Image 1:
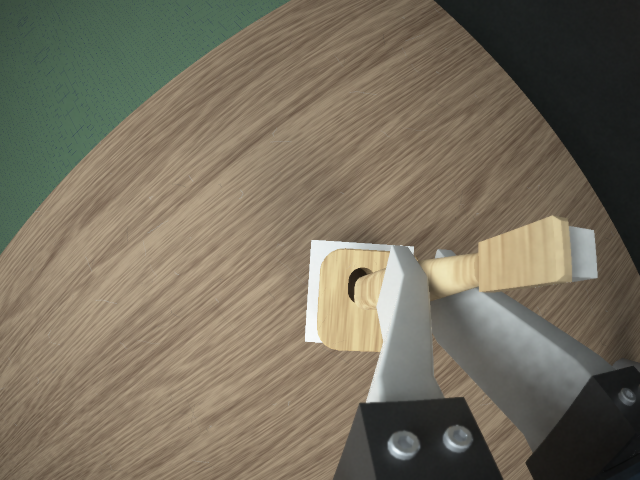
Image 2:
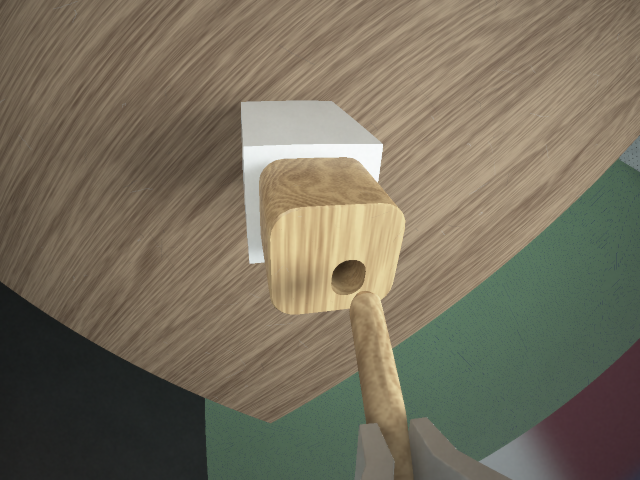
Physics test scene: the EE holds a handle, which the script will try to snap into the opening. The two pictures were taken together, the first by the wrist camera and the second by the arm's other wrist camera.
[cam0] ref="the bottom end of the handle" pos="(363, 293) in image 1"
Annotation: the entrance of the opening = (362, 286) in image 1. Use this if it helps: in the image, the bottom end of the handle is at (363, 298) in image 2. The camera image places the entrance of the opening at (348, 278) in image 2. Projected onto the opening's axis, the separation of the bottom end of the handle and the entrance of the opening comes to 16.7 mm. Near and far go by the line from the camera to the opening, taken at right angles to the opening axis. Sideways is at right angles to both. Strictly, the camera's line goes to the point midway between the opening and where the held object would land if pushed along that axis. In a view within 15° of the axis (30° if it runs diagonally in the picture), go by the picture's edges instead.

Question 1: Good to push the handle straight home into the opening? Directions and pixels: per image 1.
No. Swing the handle's rear end 8° to the left and 7° toward the bottom of the picture, pivoting on its leading end. Shift the handle 2.6 mm toward the top of the picture. Then push it straight in.

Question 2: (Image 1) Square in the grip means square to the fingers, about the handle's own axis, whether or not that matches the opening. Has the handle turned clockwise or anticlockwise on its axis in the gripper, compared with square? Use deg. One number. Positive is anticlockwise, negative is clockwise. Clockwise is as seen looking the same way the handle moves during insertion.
0
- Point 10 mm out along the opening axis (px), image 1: (364, 287)
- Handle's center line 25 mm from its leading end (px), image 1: (379, 290)
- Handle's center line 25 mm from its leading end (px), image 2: (373, 351)
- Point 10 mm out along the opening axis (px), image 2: (355, 293)
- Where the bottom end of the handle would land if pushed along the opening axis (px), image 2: (351, 273)
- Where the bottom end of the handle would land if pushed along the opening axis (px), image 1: (359, 290)

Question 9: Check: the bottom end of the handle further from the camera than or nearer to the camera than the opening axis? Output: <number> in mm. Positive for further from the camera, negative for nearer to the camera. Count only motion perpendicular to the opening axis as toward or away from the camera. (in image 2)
-2.0

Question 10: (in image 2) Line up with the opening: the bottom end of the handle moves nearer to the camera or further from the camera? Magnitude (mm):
2.0 mm further
